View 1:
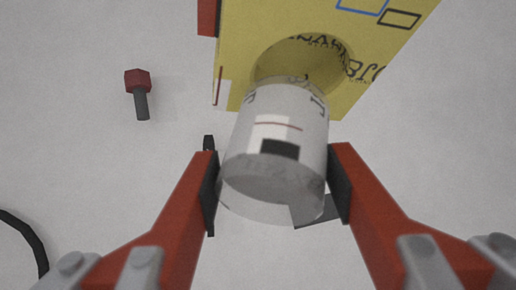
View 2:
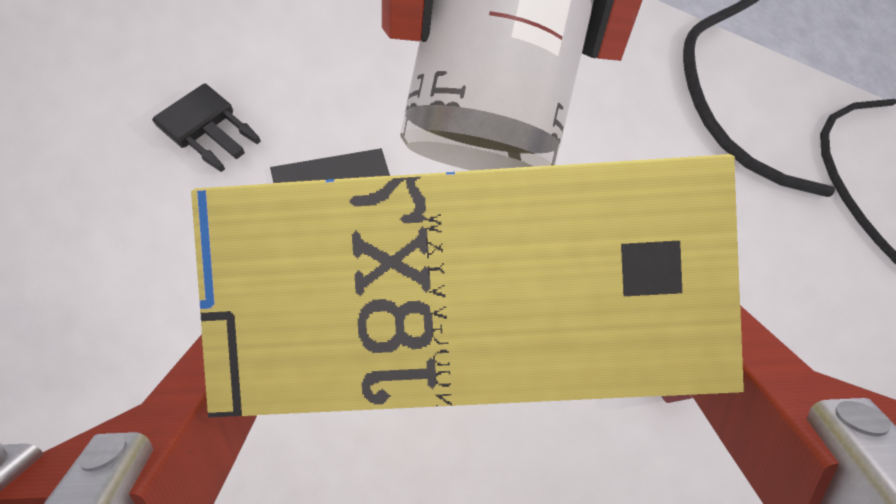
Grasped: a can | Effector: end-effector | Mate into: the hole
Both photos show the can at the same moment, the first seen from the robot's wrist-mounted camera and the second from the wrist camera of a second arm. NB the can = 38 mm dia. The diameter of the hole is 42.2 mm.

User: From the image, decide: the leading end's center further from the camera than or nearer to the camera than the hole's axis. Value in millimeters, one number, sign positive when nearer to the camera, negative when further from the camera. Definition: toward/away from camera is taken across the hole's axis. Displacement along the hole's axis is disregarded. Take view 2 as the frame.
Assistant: -8.6
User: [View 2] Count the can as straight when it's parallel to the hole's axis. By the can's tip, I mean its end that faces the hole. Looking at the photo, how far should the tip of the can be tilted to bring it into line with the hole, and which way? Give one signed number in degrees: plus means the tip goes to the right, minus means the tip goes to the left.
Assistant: 16°
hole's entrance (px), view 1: (301, 78)
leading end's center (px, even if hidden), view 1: (286, 105)
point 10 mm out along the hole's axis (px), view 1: (305, 95)
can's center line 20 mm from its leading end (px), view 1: (279, 141)
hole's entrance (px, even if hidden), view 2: (453, 198)
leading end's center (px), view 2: (474, 161)
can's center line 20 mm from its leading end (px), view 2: (492, 80)
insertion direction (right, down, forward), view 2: [0.06, 1.00, 0.03]
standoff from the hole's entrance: 9.4 mm
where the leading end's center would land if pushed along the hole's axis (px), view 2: (477, 200)
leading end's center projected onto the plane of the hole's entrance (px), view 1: (283, 89)
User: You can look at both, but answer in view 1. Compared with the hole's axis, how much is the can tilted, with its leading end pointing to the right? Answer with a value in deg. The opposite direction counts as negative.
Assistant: 14
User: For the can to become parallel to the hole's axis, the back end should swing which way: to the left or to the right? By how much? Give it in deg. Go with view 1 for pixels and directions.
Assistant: 14° right
